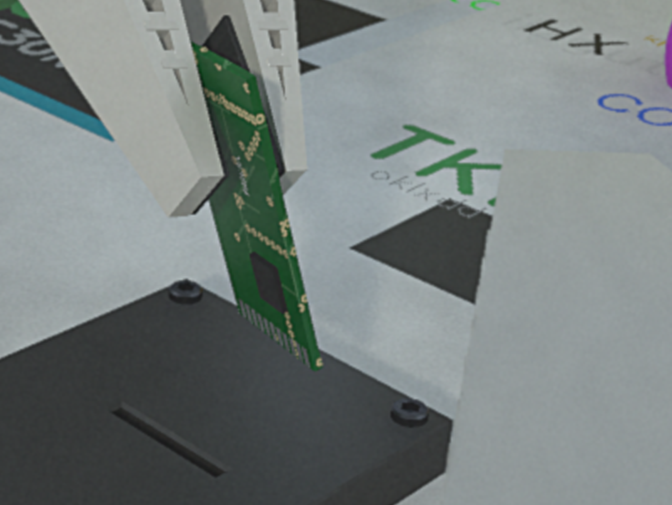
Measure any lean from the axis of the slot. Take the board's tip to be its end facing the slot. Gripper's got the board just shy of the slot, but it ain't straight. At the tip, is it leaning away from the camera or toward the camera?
Away

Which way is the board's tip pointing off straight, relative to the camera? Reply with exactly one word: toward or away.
away

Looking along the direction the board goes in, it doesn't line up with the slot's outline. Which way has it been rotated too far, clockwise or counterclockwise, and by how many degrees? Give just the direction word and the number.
clockwise 14.6

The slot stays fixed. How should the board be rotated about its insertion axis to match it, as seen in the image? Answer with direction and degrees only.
counterclockwise 14.6 degrees

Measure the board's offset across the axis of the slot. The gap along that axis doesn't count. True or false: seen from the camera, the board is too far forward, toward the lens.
False

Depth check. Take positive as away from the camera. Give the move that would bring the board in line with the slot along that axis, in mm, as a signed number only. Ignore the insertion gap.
-13.3

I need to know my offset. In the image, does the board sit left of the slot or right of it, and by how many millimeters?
Right of it, 17.9 mm

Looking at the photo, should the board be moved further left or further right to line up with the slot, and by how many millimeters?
Further left, 17.9 mm

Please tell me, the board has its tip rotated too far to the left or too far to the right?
Too far to the right.
